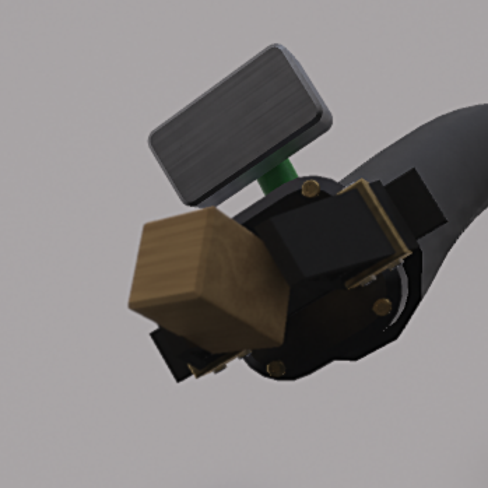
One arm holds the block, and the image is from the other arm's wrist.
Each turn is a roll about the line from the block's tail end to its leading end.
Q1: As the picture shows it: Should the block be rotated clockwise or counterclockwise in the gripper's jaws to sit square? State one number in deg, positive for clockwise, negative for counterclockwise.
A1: -30
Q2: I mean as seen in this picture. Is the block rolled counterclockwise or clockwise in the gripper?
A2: Clockwise
